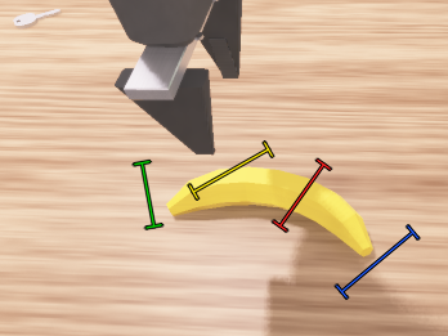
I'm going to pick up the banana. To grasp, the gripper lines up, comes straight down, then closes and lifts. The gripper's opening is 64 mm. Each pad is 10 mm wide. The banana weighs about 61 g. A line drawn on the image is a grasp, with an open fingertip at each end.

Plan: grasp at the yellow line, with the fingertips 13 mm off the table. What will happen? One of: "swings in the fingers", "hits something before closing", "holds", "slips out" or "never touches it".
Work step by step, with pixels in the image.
Open fingertips: [193, 191] and [268, 149]
Way in: a finger hits the banana at [192, 189].
Answer: hits something before closing
